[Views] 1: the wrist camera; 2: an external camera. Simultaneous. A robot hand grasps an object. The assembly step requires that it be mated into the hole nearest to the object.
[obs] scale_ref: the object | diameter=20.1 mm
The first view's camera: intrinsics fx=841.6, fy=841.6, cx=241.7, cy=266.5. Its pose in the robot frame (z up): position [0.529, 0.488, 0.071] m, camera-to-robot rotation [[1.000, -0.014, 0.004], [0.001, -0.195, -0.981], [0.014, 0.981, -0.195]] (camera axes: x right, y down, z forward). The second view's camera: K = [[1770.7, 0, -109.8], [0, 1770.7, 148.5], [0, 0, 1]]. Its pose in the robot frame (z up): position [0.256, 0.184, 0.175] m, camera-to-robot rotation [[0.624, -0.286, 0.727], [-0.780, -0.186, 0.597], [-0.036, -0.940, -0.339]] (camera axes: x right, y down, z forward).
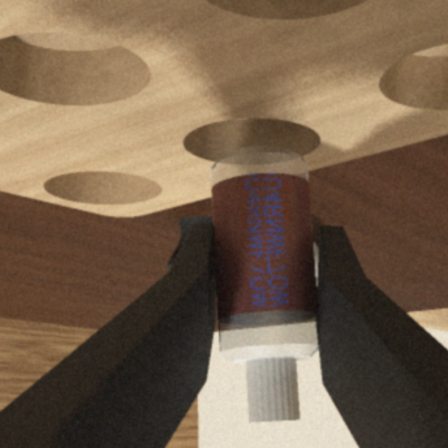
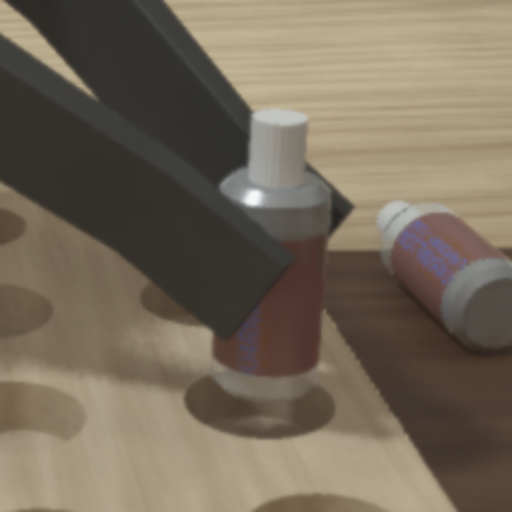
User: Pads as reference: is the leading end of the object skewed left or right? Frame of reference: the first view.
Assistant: Left

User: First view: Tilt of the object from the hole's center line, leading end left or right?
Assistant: Left

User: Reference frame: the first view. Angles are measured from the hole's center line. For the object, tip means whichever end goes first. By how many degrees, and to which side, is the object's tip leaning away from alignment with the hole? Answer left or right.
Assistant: 2 degrees, left

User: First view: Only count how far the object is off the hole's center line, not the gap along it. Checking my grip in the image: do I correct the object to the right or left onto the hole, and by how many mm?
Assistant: Left, 1.3 mm
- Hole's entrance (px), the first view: (251, 143)
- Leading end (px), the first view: (258, 158)
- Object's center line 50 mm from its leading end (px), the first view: (273, 403)
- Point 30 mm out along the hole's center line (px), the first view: (254, 286)
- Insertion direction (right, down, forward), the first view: [-0.01, -0.98, 0.20]
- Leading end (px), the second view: (263, 384)
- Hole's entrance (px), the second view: (259, 402)
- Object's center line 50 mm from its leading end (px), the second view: (279, 135)
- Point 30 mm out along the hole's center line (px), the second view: (264, 258)
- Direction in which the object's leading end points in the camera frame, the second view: [0.01, 0.95, 0.31]
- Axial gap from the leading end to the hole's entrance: 3.4 mm
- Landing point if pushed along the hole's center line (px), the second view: (262, 400)
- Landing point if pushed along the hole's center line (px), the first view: (257, 143)
